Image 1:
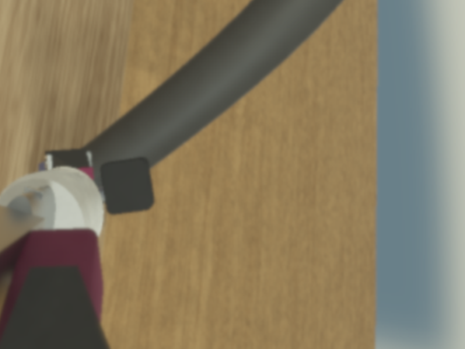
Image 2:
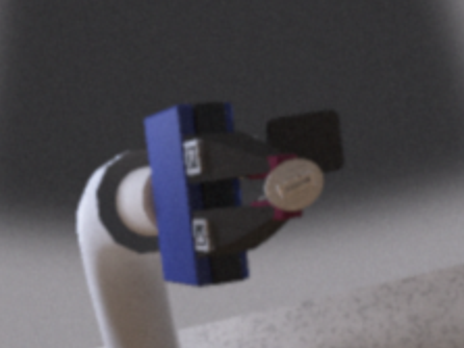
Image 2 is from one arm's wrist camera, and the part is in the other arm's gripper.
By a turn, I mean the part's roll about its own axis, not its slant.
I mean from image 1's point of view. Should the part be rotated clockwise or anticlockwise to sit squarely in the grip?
anticlockwise
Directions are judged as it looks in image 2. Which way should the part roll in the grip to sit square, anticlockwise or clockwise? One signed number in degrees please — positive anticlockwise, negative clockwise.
-18.5
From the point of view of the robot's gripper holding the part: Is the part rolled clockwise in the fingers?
yes
